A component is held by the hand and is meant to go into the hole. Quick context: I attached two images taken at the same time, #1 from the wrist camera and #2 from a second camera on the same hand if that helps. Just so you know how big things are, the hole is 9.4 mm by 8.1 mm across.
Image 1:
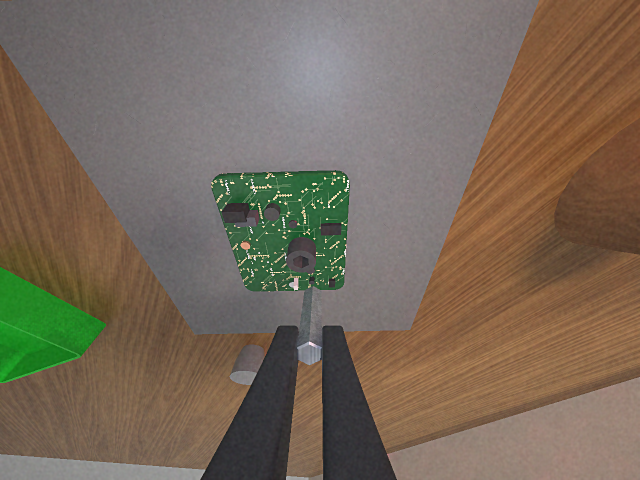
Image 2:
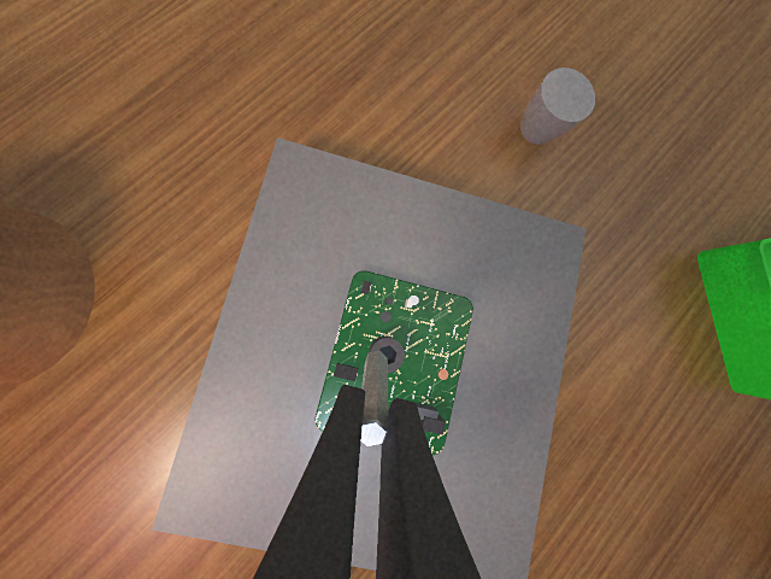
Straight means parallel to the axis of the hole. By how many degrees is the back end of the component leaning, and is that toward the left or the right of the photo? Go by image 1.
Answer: 2°, toward the left.
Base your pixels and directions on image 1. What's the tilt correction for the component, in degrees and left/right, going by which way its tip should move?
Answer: 2° left
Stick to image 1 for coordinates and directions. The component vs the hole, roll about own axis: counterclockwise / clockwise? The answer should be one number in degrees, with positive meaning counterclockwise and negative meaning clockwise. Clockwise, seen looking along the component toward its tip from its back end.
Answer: -2
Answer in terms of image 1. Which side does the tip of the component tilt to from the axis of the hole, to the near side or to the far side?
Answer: Far side
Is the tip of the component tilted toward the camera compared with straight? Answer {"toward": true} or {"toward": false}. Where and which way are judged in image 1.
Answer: {"toward": false}
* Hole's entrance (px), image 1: (301, 262)
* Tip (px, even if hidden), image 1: (312, 294)
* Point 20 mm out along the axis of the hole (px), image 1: (298, 291)
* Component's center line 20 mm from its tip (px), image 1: (311, 320)
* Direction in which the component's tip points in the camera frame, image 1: [0.00, -0.27, 0.96]
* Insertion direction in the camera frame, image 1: [-0.01, -0.61, 0.79]
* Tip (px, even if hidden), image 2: (376, 359)
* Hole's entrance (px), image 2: (387, 355)
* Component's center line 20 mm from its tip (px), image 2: (374, 392)
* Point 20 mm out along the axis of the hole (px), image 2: (392, 362)
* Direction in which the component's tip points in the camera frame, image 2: [0.00, -0.27, 0.96]
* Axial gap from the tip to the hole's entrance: 22 mm
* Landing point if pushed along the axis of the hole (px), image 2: (373, 352)
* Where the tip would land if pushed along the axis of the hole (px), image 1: (313, 261)
